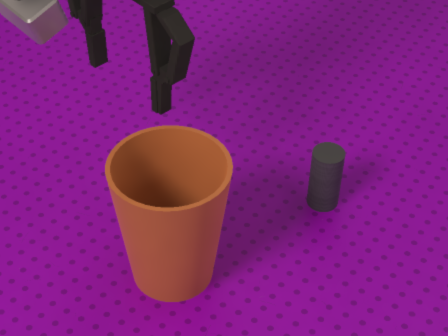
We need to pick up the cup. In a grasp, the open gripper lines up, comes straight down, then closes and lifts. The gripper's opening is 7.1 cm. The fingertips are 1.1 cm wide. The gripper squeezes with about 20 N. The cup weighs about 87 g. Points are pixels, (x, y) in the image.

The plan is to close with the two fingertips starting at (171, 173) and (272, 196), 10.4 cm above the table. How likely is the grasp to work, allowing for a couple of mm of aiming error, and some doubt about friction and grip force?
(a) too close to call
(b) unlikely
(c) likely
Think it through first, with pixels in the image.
Way in: clear.
The fingers overlap it by 0.5 cm from their tips.
Width at the pads: 0.3 cm
Once gripped, the pads press on it head-on.
Weight: about 87 g
Center of mass: (171, 224), 4.1 cm horizontally from the middle of where it's gripped
The pads can hold that.
Answer: c
